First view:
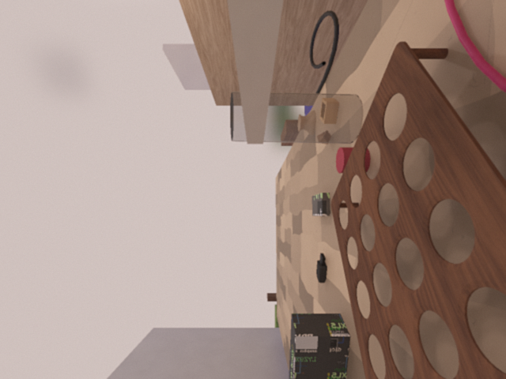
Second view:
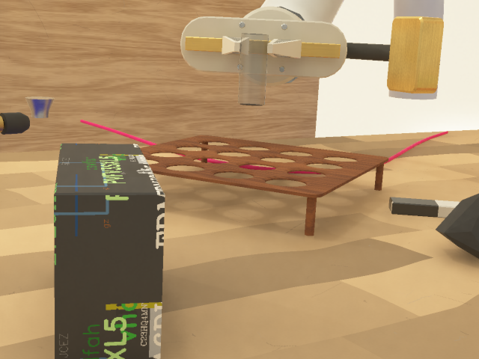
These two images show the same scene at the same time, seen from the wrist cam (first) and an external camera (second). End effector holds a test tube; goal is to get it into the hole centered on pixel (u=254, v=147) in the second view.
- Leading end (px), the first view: [354, 119]
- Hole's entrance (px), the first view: [414, 164]
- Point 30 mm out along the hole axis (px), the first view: [346, 164]
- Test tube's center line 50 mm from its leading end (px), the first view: [234, 117]
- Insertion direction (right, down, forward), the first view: [1.00, 0.00, 0.00]
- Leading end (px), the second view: [251, 104]
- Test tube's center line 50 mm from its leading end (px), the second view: [255, 35]
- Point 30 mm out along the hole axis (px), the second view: [256, 105]
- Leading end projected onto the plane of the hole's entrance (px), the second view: [249, 143]
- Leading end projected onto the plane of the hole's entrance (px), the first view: [422, 119]
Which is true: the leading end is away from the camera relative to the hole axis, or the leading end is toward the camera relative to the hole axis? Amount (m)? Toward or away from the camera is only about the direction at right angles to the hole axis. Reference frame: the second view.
Away, 0.0189 m
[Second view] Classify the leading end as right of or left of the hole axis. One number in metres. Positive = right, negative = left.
-0.0039
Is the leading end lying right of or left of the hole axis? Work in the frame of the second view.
Left
